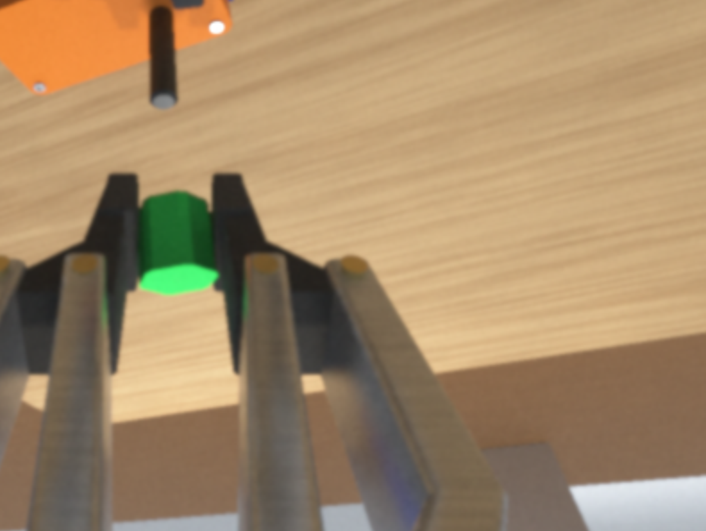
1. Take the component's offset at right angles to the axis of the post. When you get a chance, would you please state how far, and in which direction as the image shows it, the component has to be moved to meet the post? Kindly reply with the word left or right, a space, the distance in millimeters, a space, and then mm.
left 1.4 mm
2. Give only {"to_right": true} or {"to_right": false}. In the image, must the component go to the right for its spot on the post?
{"to_right": false}
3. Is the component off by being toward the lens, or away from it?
Toward the lens, 3.2 mm.
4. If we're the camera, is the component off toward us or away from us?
toward us
